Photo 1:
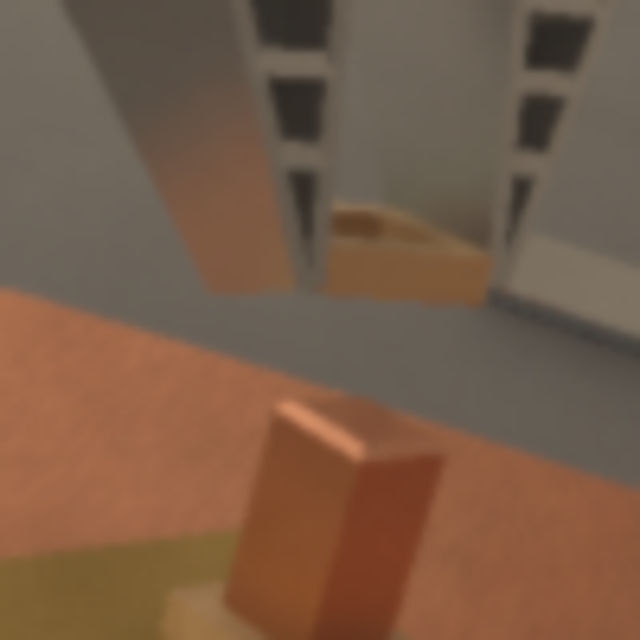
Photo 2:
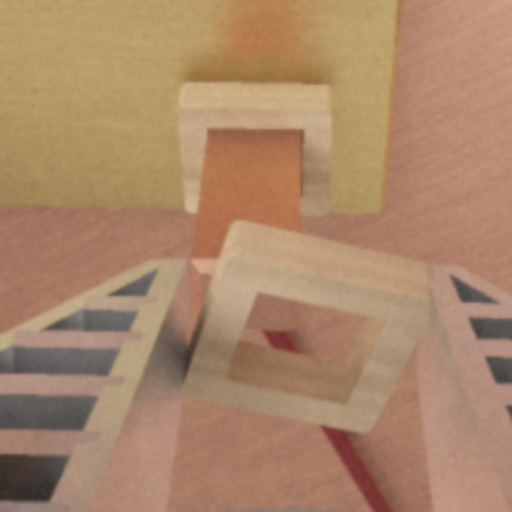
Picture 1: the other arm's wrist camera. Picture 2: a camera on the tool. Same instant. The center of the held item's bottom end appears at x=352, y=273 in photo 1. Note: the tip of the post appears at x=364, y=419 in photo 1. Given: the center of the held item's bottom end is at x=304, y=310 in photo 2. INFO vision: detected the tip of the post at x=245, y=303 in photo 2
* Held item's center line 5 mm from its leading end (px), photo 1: x=360, y=231
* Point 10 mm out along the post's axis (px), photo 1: x=387, y=334
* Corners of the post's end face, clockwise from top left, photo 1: x=293, y=401, x=364, y=395, x=434, y=437, x=364, y=444
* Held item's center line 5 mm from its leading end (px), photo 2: x=303, y=345
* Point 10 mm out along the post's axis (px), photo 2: x=240, y=370
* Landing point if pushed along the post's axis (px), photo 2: x=305, y=232
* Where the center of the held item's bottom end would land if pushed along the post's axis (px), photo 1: x=327, y=365

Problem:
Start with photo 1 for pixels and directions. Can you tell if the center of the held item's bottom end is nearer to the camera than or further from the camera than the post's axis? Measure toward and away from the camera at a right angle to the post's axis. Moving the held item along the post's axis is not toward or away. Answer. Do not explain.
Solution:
Further

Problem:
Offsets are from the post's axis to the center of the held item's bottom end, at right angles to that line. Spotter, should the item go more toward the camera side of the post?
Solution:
Yes

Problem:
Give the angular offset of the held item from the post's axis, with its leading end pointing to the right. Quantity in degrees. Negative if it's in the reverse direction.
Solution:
+4

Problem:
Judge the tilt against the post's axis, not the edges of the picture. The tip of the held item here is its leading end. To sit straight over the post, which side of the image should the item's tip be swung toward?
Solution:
Left

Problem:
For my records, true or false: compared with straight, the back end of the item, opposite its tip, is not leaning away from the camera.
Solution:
False

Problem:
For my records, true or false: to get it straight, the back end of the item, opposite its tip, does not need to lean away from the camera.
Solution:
True

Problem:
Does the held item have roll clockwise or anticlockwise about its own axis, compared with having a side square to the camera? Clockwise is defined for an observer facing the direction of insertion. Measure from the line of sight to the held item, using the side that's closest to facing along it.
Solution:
Anticlockwise

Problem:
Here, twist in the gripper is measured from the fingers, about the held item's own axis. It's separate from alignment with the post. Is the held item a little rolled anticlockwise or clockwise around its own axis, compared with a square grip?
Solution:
Clockwise

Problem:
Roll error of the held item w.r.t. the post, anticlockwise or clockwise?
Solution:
Clockwise

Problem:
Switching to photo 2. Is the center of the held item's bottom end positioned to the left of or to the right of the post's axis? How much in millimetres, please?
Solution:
7 mm right

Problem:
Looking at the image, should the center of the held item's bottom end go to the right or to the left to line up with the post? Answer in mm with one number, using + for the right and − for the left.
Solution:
-7
